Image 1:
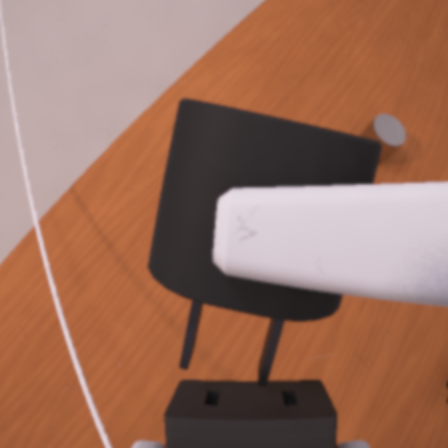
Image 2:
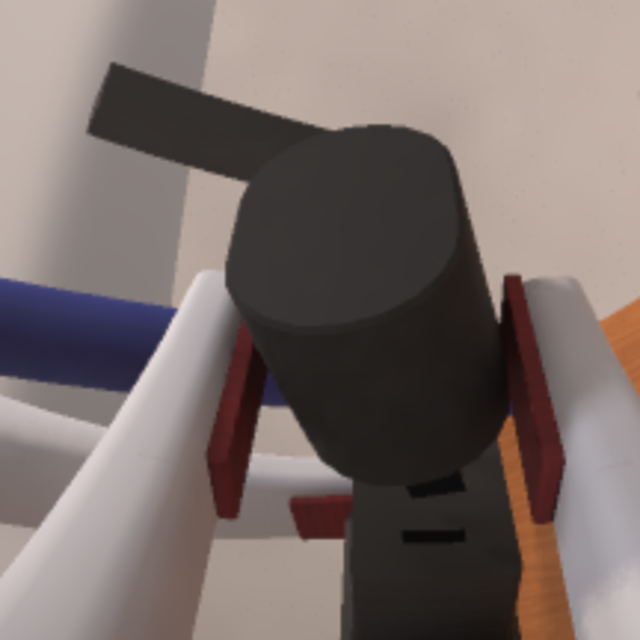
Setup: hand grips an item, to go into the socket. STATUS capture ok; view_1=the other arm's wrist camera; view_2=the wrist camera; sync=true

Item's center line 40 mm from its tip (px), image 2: (347, 224)
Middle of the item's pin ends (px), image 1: (223, 369)
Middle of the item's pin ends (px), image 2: (436, 450)
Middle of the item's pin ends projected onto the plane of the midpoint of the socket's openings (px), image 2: (435, 476)
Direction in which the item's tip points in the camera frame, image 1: [-0.22, 0.97, 0.09]
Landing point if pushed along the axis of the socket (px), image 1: (224, 396)
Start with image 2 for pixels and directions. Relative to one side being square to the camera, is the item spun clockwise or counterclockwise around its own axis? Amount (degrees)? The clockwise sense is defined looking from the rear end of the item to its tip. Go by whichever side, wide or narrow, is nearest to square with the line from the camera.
Clockwise, 14°
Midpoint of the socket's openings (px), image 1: (250, 398)
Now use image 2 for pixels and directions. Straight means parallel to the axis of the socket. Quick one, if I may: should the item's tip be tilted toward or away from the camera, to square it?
Toward
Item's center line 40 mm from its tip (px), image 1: (279, 130)
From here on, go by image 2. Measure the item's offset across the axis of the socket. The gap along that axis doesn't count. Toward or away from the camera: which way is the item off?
Away from the camera
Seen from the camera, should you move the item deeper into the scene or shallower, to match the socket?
Shallower
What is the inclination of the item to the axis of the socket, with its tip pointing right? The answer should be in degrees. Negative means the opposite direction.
13
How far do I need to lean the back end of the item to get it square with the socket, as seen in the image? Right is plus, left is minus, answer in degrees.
13°
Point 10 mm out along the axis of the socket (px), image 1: (250, 342)
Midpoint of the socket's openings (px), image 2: (431, 500)
